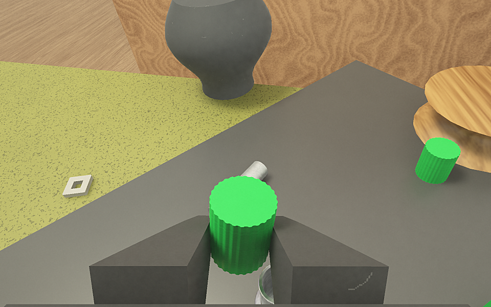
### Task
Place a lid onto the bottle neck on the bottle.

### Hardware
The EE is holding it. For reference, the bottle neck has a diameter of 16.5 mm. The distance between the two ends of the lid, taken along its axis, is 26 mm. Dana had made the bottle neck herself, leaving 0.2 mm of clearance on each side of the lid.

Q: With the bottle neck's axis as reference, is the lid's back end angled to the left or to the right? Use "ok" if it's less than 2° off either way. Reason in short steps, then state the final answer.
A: Leading end at [239, 247]
20 mm back along its center line: [242, 211]
If it were straight, that would be at [231, 216]
The difference has a component of 11.7 px to the right
At about 3.18 px/mm, that's 11.7 / 3.18 = 3.7 mm
Its back end leans asin(3.7 / 20) = 11° that way, so its leading end points to the left
=> Right

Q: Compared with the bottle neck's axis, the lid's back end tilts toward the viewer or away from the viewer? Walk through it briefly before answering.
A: If it were straight, the lid would be seen about 29° from end-on
It's seen about 34° from end-on
Its back end leans 34 - 29 = 5° away from the viewer, so its leading end points toward the viewer
=> Away

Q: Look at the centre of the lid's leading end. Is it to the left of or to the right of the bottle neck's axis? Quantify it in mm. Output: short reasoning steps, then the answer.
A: Leading end at [239, 247], bottle neck at [279, 282]
Gap along the axis ≈ 18.4 mm
Pushed straight on, it lands at [245, 270]
Its miss has a component of 32.1 px to the left
Scale that way ≈ 2.55 px/mm
Offset = 32.1 / 2.55 = 12.6 mm
=> 12.6 mm left

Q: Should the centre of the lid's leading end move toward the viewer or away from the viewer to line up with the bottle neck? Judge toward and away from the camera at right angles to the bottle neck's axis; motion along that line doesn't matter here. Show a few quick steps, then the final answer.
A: Leading end at [239, 247], bottle neck at [279, 282]
Gap along the axis ≈ 18.4 mm
Pushed straight on, it lands at [245, 270]
Its miss has a component of 17.7 px away from the viewer
Scale that way ≈ 2.52 px/mm
Offset = 17.7 / 2.52 = 7.0 mm
=> Toward
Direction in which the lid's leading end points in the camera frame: [-0.06, 0.77, 0.63]
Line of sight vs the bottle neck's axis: 22°
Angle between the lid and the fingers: 66°
